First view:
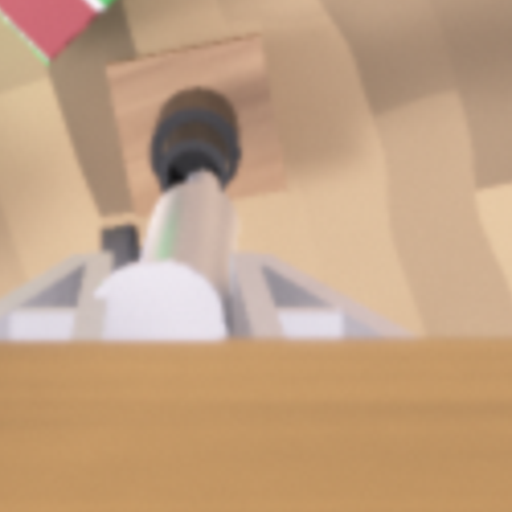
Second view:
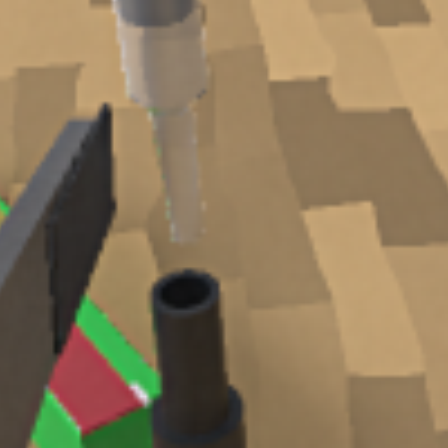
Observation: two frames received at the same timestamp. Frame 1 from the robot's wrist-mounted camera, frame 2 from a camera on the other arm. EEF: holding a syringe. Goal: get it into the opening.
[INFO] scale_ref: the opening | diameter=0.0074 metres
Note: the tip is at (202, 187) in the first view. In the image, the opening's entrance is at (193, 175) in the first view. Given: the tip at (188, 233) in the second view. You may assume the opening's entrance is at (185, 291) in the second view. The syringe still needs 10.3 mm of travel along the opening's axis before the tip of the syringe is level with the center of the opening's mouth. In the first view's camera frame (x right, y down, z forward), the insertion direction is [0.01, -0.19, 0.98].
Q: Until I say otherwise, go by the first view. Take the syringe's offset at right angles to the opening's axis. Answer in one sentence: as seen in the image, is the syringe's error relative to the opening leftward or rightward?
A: Its error is rightward.

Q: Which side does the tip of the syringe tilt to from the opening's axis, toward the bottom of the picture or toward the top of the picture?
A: up
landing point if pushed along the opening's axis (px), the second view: (194, 292)
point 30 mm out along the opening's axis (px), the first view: (189, 211)

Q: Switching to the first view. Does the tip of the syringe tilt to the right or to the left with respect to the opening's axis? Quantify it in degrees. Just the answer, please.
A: right, 1°

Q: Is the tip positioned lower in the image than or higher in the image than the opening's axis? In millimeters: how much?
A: lower, 0.1 mm
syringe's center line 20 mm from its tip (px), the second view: (172, 112)
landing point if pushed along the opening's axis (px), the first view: (202, 175)
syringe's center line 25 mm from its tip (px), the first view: (195, 226)
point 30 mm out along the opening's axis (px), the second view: (167, 111)
